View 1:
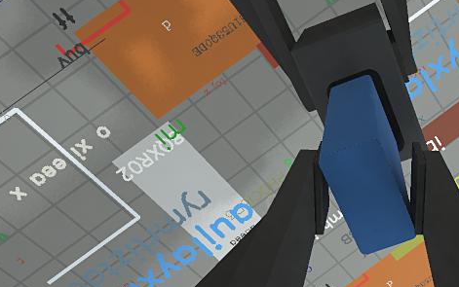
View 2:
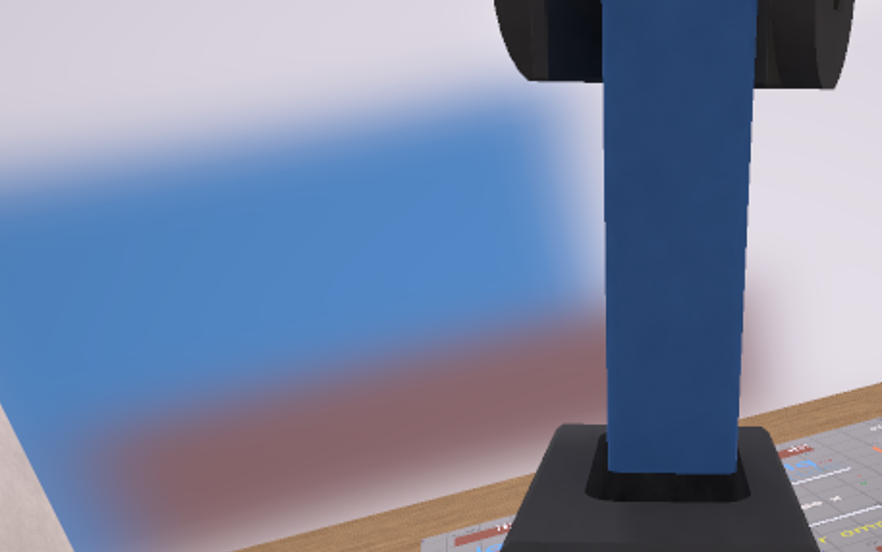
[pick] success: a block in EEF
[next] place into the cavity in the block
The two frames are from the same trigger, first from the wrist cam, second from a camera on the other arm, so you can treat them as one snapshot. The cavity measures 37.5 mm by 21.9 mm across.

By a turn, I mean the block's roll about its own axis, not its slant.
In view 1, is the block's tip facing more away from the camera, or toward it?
Away
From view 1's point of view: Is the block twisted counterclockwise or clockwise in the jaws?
Counterclockwise
